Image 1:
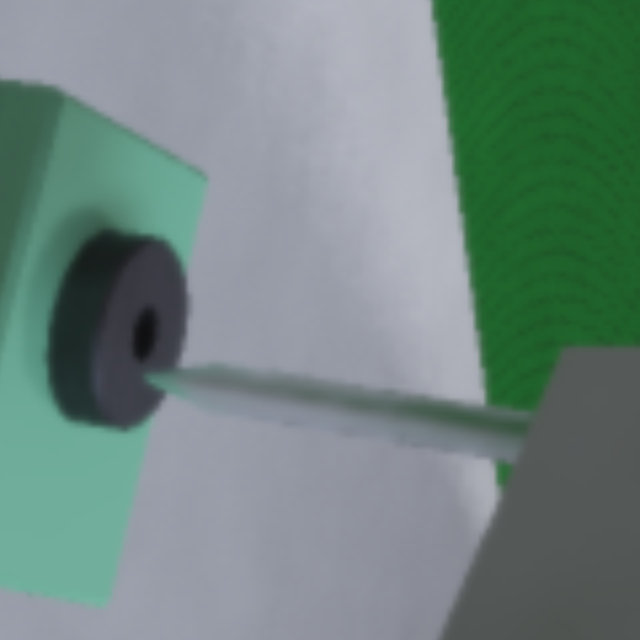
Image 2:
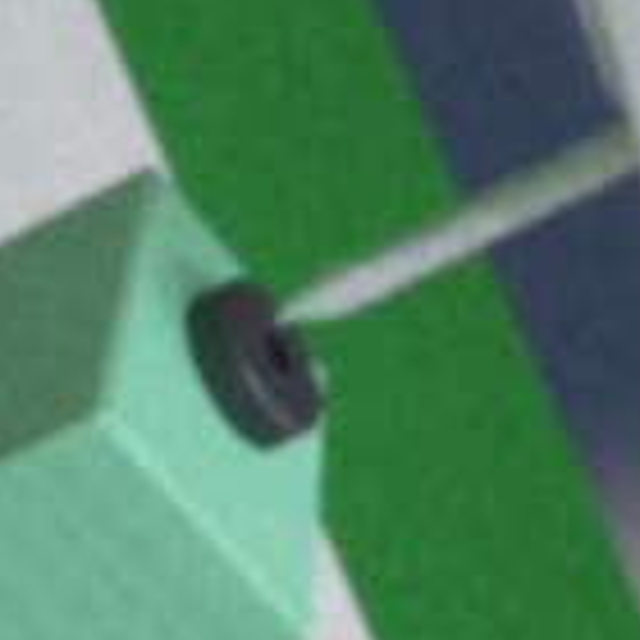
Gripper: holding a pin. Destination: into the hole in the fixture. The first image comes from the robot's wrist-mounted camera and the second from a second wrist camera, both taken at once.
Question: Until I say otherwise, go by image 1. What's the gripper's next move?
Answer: Move the pin 3.1 mm toward the top of the picture and 5.2 mm to the far side. Then slide it straight in.
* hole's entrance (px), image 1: (145, 333)
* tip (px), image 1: (146, 376)
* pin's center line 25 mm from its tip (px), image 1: (461, 428)
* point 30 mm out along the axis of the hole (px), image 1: (514, 392)
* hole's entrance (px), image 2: (277, 352)
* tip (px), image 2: (275, 320)
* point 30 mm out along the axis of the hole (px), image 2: (589, 199)
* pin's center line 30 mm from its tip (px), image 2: (602, 159)
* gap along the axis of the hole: 3.3 mm
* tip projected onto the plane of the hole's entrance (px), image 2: (241, 338)
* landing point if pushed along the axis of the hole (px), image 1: (106, 370)
